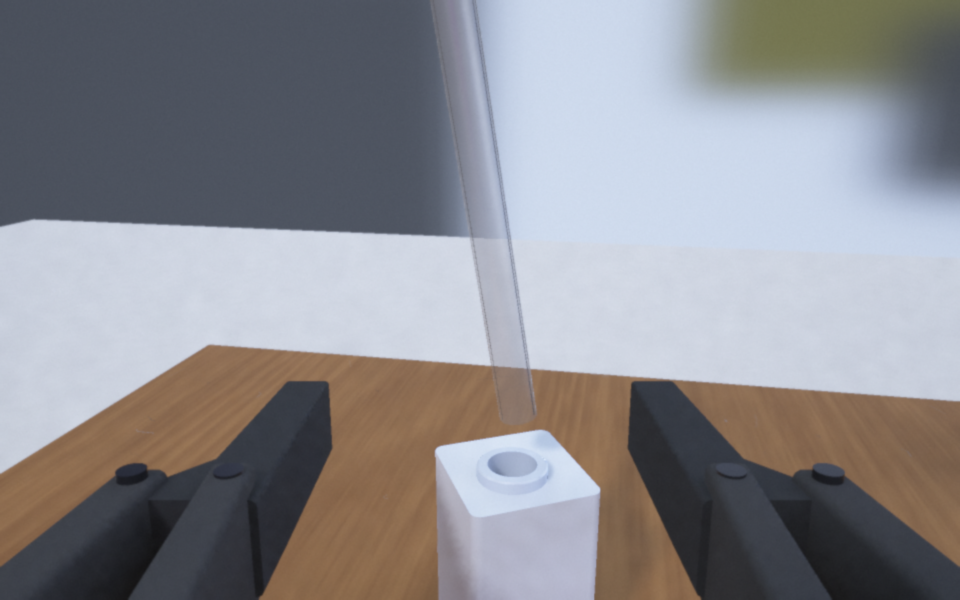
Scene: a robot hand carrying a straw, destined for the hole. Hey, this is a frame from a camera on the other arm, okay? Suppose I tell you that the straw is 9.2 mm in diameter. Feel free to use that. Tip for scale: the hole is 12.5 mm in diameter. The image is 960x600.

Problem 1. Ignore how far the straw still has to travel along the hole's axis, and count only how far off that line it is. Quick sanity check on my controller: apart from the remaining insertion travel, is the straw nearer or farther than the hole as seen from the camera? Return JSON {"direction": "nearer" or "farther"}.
{"direction": "farther"}

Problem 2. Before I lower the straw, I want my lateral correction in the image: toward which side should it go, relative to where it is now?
The left.

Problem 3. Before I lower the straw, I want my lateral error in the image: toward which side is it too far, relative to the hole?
The right.

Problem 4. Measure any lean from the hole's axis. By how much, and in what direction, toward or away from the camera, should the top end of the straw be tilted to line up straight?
3° away from the camera

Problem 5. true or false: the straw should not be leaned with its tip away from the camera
true

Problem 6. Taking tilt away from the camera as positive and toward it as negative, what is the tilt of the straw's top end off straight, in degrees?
-3°

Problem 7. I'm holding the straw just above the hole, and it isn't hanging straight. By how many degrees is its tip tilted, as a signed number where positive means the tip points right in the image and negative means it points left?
9°

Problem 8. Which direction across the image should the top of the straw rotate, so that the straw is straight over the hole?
Right
